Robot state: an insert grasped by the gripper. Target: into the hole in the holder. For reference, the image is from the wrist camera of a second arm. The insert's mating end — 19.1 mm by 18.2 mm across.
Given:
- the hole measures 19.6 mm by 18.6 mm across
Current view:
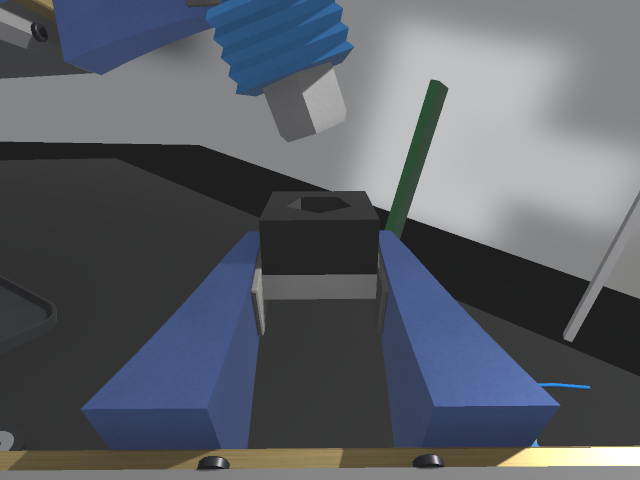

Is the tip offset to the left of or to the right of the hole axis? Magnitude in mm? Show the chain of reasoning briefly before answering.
Tip at [316, 131], hole at [319, 203]
Gap along the axis ≈ 21.7 mm
Pushed straight in, it lands at [316, 206]
Its miss has a component of 2.4 px to the left
Scale that way ≈ 3.29 px/mm
Offset = 2.4 / 3.29 = 0.7 mm
=> Left, 0.7 mm
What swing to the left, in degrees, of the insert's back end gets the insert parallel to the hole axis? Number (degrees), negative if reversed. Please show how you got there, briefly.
Tip at [316, 131]
30 mm back along its center line: [275, 15]
If it were straight, that would be at [314, 7]
The difference has a component of 39.5 px to the left
At about 3.95 px/mm, that's 39.5 / 3.95 = 10.0 mm
Its back end leans asin(10.0 / 30) = 19° that way, so its tip points to the right
=> -19
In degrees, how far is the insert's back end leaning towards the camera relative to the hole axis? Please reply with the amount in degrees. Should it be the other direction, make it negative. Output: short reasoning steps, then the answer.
If it were straight, the insert would be seen about 86° from end-on
It's seen about 86° from end-on
Its back end leans 86 - 86 = 0°
=> 0
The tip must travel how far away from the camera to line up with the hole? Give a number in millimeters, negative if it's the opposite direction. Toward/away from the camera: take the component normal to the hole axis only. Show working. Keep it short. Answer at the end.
Tip at [316, 131], hole at [319, 203]
Gap along the axis ≈ 21.7 mm
Pushed straight in, it lands at [316, 206]
Its miss has a component of 2.3 px nearer to the camera
Scale that way ≈ 0.87 px/mm
Offset = 2.3 / 0.87 = 2.6 mm
=> 2.6
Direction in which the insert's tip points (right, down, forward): [0.34, 0.88, 0.33]
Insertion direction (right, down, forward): [0.01, 0.94, 0.35]
